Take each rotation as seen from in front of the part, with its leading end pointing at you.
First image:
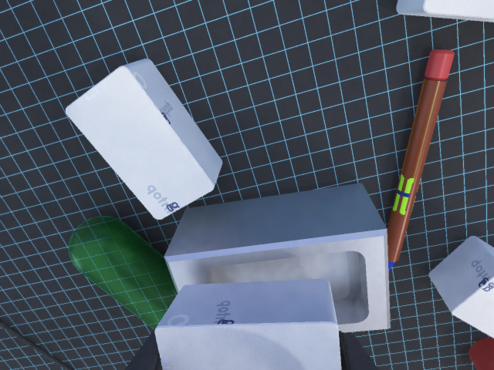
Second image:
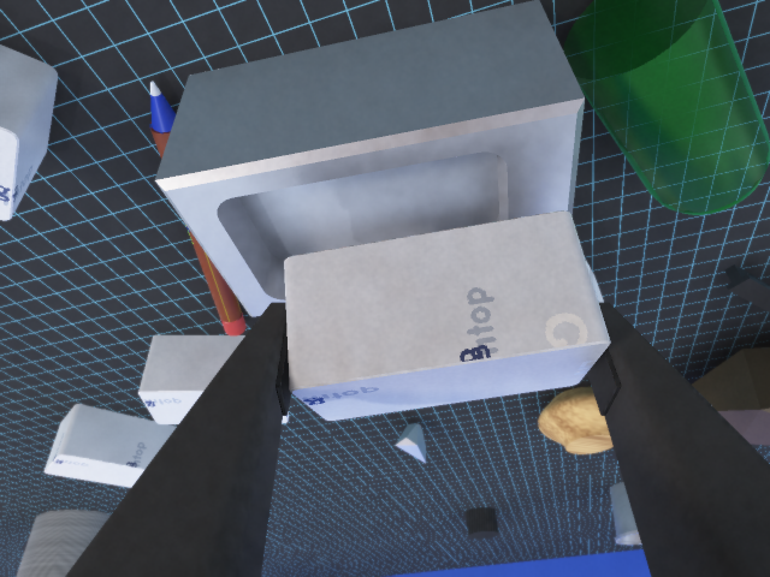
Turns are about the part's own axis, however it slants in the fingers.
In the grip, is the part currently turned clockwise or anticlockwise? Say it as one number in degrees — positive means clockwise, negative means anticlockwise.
7
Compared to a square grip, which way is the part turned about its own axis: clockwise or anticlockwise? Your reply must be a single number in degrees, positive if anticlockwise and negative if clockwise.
-7
